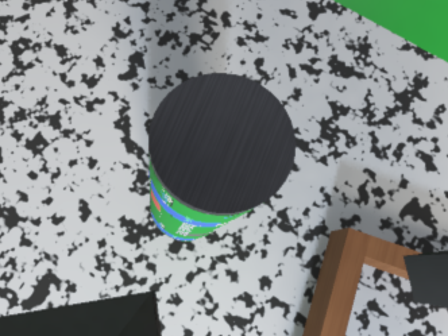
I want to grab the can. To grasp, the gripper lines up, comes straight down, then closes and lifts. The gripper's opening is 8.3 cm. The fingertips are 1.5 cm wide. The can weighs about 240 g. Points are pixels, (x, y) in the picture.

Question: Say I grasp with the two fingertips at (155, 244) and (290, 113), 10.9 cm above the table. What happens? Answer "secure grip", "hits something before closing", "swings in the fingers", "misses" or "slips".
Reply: secure grip
